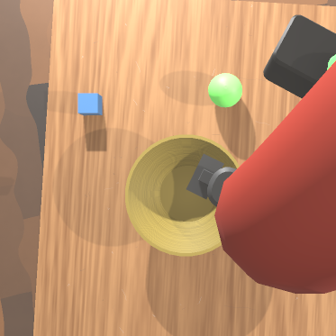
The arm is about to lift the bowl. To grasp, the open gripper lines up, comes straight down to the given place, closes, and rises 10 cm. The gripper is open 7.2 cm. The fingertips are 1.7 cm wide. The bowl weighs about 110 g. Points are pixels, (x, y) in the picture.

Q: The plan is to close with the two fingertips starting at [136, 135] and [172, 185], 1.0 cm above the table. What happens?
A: It swings in the fingers, since they grip too far from its center of mass.
